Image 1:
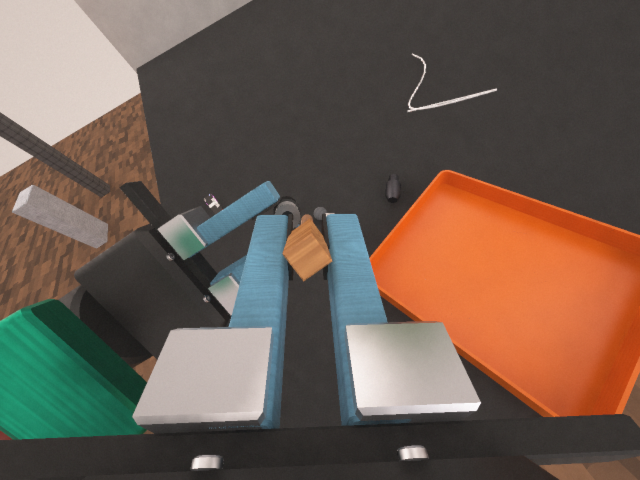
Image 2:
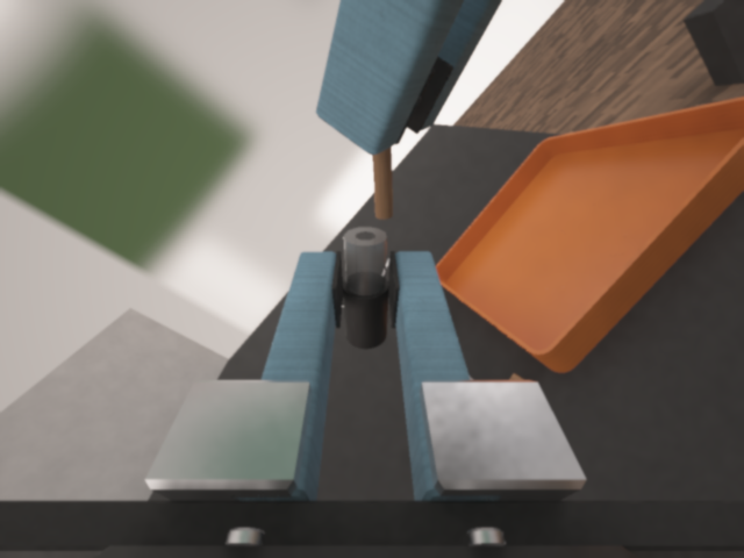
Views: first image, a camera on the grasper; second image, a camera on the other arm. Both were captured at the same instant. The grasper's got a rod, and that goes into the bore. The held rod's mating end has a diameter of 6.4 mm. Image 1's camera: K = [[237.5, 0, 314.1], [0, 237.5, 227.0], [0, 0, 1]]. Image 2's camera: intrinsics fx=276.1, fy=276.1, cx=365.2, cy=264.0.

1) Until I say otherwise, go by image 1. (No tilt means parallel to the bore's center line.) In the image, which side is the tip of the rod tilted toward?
Right
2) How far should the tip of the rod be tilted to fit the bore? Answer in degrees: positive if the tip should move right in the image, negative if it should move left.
-5.5°
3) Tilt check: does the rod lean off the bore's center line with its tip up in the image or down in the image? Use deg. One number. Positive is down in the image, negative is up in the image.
0.9
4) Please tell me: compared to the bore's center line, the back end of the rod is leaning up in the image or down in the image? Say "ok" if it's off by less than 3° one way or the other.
ok
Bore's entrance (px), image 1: (287, 217)
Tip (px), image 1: (307, 220)
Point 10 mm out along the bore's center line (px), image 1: (287, 219)
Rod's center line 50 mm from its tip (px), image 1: (307, 240)
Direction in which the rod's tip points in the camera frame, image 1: [-0.03, -0.18, 0.98]
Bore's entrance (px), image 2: (365, 235)
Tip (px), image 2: (384, 215)
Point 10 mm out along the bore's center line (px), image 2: (365, 207)
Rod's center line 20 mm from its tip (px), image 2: (382, 157)
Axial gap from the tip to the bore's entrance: 0.40 cm
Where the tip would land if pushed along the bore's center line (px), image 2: (383, 225)
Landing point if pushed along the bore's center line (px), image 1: (306, 218)
